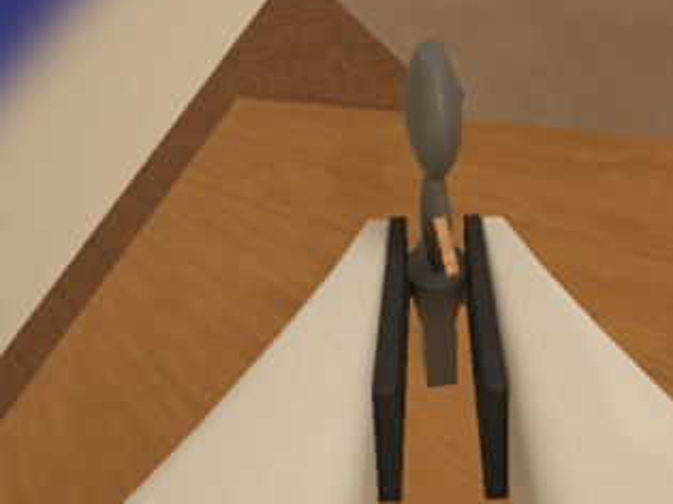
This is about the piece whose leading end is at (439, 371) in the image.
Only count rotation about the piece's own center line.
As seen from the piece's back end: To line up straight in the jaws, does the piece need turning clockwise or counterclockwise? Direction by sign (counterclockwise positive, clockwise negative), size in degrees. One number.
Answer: -7
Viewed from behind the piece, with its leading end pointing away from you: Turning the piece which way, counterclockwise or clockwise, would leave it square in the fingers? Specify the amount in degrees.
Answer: clockwise, 7°
